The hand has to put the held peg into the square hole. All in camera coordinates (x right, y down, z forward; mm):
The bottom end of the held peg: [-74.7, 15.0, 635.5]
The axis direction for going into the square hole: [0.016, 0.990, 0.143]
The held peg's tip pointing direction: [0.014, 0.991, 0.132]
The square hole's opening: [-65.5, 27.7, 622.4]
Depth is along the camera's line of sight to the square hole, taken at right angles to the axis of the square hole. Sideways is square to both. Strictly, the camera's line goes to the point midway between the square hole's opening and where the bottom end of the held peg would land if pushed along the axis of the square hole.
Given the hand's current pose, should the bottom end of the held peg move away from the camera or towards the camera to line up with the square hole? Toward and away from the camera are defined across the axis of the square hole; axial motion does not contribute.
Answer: Towards

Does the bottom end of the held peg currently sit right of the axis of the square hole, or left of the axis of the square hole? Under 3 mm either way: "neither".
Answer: Left

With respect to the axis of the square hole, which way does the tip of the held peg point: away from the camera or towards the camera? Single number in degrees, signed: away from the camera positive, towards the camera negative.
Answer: -0.6

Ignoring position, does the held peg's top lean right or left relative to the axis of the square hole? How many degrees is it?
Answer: Right, 0.2°
